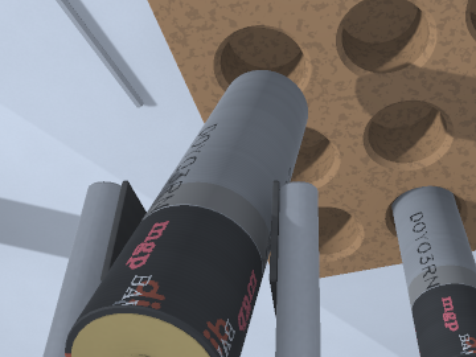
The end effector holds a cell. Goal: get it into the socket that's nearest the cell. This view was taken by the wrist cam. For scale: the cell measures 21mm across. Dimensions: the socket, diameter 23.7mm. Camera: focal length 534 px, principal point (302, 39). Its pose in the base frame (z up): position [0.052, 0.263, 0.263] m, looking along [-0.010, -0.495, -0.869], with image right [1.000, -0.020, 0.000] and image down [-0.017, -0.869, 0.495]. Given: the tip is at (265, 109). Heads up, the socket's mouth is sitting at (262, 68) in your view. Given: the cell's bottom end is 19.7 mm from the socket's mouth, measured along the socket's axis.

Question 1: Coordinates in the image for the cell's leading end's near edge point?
(271, 70)

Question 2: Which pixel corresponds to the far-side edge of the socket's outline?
(258, 102)

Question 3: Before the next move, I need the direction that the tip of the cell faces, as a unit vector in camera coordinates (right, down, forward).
[0.14, -0.34, 0.93]

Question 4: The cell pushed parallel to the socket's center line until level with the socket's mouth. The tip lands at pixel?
(270, 65)

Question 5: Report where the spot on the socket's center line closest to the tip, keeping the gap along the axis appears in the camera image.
(257, 112)

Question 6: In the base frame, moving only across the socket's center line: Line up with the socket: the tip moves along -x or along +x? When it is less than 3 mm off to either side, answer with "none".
none

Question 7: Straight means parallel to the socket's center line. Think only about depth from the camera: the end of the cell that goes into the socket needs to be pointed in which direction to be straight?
Toward the camera

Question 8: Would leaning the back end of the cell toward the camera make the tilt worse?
Yes

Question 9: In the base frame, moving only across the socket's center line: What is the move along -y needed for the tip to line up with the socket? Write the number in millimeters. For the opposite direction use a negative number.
0.9

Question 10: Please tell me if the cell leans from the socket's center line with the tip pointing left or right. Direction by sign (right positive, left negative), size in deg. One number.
9.5

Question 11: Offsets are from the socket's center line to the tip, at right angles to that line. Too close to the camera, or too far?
Too close.

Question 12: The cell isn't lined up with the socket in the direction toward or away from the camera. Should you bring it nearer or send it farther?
Farther

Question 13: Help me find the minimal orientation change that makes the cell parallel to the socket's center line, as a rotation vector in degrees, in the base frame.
[10, 8, 0]

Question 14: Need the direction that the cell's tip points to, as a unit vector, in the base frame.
[0.14, -0.17, -0.98]

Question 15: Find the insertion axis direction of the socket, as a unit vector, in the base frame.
[0.00, 0.00, -1.00]
